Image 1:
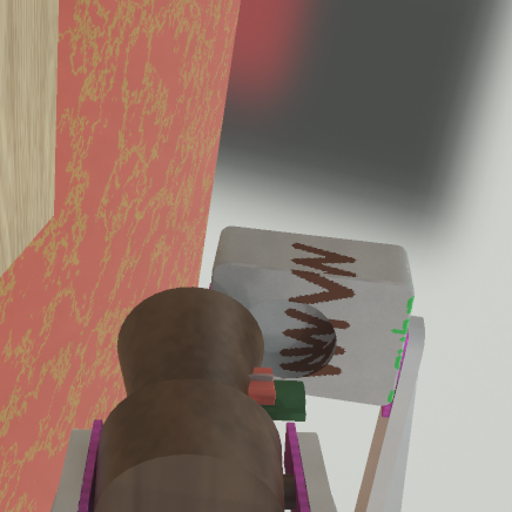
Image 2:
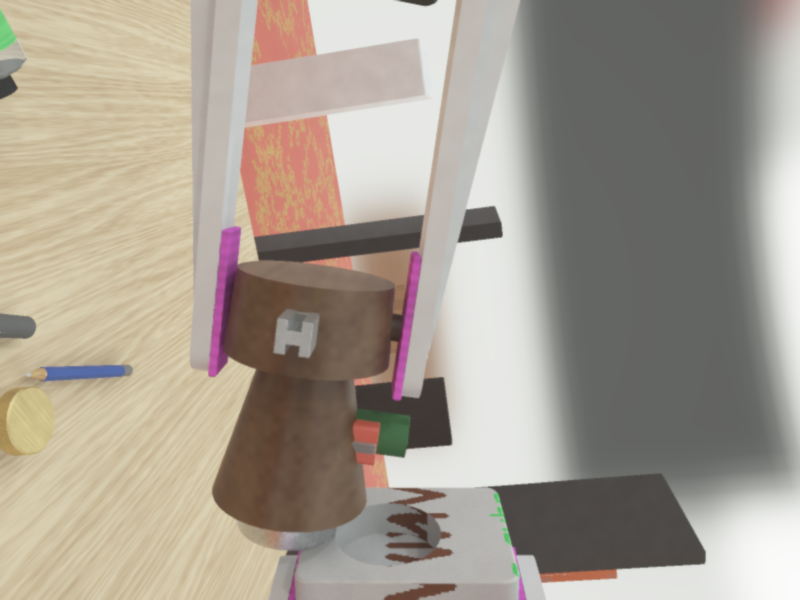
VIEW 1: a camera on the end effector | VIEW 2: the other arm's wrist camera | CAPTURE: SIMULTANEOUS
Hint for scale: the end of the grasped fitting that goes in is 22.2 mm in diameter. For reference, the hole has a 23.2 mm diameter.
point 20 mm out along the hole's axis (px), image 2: [387, 448]
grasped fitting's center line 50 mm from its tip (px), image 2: [314, 301]
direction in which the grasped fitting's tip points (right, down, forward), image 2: [-0.14, 0.98, 0.17]
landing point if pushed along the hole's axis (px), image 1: [191, 324]
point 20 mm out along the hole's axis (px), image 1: [281, 401]
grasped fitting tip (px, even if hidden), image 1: [190, 329]
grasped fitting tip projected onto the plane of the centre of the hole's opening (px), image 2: [287, 530]
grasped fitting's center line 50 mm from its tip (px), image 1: [189, 500]
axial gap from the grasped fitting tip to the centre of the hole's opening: 1.8 mm
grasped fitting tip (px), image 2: [287, 523]
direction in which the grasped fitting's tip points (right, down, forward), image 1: [0.03, -0.39, 0.92]
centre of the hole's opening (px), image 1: [285, 339]
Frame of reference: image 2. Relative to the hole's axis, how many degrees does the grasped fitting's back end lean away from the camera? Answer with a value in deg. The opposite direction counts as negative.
3
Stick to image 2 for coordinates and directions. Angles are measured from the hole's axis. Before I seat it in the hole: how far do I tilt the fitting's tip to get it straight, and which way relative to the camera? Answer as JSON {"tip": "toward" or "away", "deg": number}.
{"tip": "away", "deg": 3}
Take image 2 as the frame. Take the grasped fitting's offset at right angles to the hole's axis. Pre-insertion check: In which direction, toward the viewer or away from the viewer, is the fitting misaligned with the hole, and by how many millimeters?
Away from the viewer, 3.3 mm
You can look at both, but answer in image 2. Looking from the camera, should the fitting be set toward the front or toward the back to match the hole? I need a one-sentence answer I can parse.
It should be set toward the front.
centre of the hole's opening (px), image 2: [388, 532]
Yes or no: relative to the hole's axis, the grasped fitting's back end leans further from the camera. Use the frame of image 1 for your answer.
no
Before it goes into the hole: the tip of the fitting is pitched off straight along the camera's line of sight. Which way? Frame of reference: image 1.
Away from the lens
